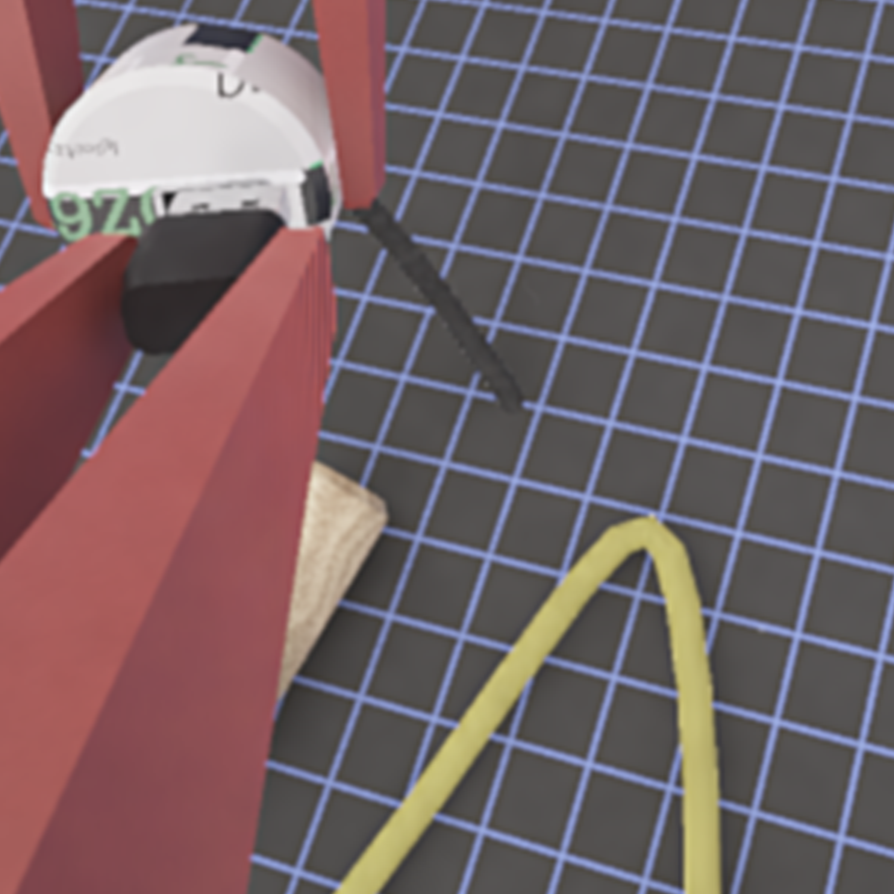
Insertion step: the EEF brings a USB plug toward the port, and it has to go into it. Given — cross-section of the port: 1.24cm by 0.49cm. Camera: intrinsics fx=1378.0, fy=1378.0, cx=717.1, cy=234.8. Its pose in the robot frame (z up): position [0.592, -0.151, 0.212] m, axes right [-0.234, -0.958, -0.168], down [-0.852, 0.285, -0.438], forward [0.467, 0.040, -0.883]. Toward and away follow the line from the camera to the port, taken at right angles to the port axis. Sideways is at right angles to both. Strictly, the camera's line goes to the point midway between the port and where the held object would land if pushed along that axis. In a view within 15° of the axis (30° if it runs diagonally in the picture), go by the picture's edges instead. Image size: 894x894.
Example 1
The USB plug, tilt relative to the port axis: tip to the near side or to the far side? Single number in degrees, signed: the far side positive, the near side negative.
4
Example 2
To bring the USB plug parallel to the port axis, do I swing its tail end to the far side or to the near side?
Far side
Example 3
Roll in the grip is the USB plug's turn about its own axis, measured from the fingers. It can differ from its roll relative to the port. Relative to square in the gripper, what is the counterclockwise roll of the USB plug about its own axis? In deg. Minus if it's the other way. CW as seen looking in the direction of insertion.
0
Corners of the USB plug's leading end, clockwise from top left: [177, 191], [287, 182], [292, 218], [184, 227]
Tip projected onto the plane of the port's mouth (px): [249, 180]
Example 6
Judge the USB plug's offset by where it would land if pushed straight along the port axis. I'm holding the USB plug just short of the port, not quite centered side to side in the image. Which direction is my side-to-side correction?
Leftward.
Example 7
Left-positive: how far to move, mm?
1.7 mm
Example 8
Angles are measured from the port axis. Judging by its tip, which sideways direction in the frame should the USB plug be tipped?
Right
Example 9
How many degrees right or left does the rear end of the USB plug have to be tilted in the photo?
3° left.
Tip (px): [235, 205]
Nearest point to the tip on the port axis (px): [202, 232]
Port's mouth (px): [217, 206]
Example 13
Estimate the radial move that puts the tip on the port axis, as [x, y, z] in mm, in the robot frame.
[-1.3, 4.9, -1.5]
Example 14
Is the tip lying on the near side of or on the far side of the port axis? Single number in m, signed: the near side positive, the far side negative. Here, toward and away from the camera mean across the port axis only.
0.0050
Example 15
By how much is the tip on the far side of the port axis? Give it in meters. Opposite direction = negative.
-0.0050
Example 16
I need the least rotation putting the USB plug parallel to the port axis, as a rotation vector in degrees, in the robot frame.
[-3, 0, -4]
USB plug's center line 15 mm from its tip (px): [216, 256]
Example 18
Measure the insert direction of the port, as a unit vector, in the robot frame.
[0.80, 0.02, -0.61]
